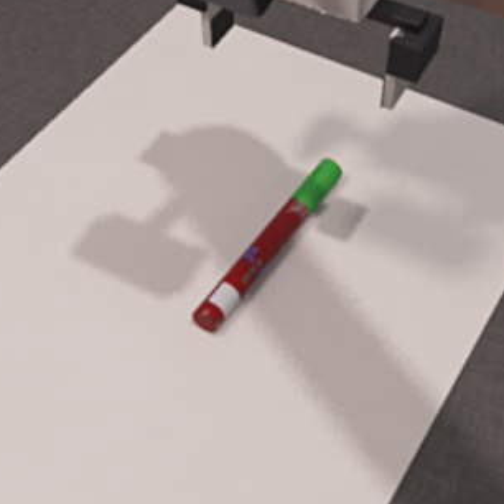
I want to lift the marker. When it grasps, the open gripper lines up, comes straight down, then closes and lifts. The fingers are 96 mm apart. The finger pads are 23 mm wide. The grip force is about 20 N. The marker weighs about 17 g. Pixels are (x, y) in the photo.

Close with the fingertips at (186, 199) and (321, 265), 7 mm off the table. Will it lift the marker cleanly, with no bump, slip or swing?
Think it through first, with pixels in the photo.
Way in: clear.
The fingers overlap it by 9 mm from their tips.
Width at the pads: 15 mm
Once gripped, the pads press on it head-on.
Weight: about 17 g
Center of mass: (271, 239), 1 mm horizontally from the middle of where it's gripped
The pads can hold that.
Answer: Yes.
